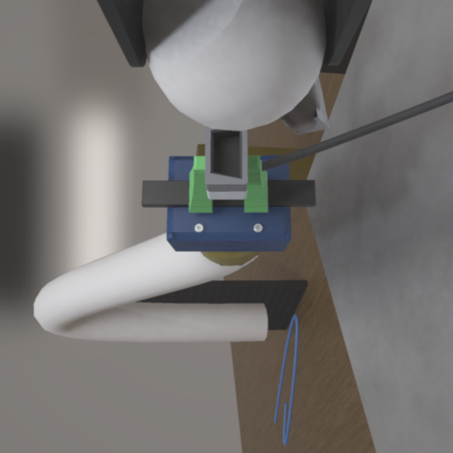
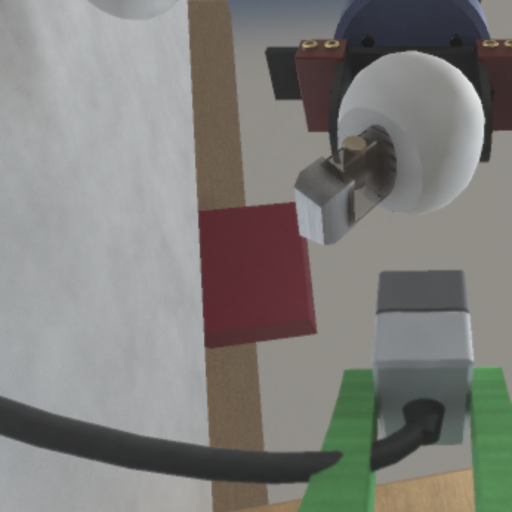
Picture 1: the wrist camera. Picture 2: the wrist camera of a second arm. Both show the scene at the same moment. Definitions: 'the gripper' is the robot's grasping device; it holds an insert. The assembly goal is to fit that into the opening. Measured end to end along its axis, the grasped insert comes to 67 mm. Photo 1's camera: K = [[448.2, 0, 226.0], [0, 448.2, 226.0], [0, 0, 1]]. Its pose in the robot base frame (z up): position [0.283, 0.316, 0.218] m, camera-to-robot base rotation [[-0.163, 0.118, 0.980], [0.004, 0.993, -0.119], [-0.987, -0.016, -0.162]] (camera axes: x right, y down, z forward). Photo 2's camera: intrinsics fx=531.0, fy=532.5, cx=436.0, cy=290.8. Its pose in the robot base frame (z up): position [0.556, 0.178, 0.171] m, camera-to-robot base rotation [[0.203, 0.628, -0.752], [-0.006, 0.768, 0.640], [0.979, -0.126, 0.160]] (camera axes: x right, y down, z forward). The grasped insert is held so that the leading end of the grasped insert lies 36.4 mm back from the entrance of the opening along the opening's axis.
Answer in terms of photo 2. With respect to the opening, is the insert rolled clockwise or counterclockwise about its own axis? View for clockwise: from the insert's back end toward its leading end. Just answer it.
counterclockwise

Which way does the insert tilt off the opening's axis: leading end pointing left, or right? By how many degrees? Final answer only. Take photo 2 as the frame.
left, 33°

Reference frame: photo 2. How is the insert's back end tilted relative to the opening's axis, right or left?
right

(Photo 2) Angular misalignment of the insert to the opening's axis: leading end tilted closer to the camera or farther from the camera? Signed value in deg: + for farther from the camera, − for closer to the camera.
+9

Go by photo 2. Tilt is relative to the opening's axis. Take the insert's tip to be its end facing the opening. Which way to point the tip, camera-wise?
Toward the camera.
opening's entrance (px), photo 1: [226, 151]
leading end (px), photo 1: [312, 110]
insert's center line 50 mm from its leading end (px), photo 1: [232, 31]
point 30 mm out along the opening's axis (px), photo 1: [224, 119]
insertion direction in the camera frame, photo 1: [0.02, 0.22, 0.98]
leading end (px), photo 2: [309, 219]
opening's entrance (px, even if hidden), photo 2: [423, 318]
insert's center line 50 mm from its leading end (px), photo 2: [412, 135]
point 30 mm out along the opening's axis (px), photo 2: [422, 233]
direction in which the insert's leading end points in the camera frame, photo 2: [-0.54, 0.62, -0.57]
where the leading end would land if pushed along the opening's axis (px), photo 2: [286, 319]
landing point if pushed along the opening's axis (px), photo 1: [298, 150]
